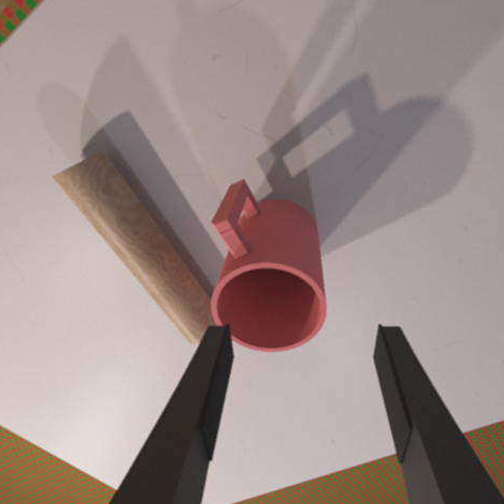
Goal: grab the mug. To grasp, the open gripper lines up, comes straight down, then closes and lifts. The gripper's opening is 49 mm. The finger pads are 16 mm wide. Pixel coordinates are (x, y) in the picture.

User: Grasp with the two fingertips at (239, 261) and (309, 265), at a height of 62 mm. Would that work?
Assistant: No.
